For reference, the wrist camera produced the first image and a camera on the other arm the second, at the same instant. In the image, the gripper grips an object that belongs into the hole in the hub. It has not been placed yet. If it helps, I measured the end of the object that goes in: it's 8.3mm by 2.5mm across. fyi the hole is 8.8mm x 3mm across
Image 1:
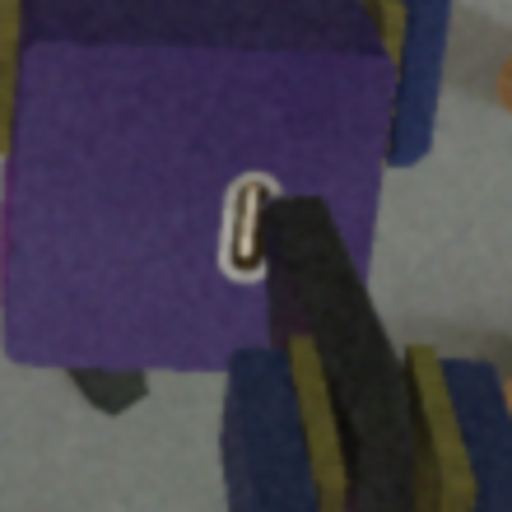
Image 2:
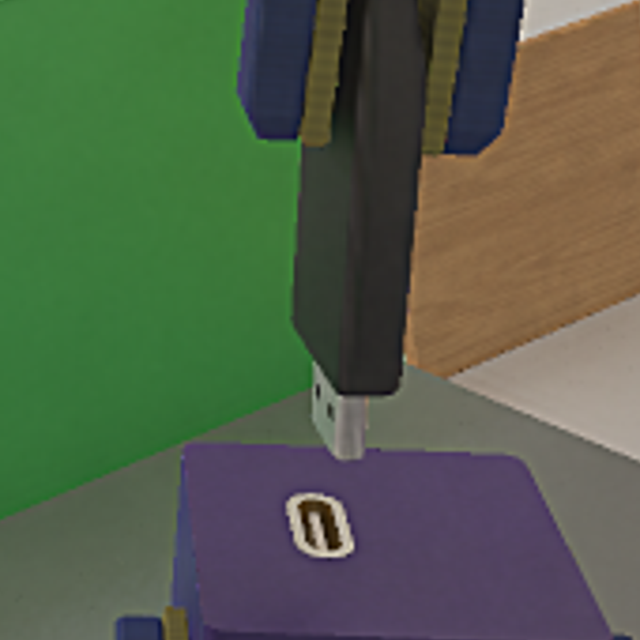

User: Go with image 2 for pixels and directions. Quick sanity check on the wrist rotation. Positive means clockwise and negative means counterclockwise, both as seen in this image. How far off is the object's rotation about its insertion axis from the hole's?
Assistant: -8°

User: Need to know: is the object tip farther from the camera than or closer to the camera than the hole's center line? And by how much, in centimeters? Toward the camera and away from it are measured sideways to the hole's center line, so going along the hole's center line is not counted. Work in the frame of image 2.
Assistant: Closer, 0.49 cm

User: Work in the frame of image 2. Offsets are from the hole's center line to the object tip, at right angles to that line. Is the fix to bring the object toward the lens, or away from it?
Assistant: Away from the lens, 4.9 mm.

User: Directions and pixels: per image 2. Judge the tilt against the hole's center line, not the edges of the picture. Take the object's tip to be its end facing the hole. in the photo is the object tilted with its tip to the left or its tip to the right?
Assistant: right

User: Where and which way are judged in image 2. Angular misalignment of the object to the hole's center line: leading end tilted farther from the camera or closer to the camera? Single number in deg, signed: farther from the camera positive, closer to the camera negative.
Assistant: 1
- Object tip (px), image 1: [279, 236]
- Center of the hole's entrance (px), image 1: [250, 227]
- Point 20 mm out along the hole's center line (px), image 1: [286, 350]
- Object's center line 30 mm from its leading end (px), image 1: [364, 448]
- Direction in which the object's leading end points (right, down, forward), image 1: [-0.07, -0.37, 0.93]
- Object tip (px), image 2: [336, 438]
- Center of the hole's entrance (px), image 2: [319, 525]
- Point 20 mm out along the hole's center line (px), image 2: [345, 305]
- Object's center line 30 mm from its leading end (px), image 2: [364, 66]
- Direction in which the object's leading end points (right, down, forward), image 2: [-0.01, 0.91, 0.40]
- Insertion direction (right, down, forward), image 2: [-0.05, 0.92, 0.40]
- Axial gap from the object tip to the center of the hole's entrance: 1.07 cm
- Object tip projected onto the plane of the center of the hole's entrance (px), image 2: [323, 555]
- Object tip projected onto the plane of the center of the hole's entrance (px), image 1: [260, 176]

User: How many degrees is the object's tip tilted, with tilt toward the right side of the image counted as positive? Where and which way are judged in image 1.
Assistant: -2°

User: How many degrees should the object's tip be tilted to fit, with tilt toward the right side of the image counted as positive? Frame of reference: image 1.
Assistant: 2°
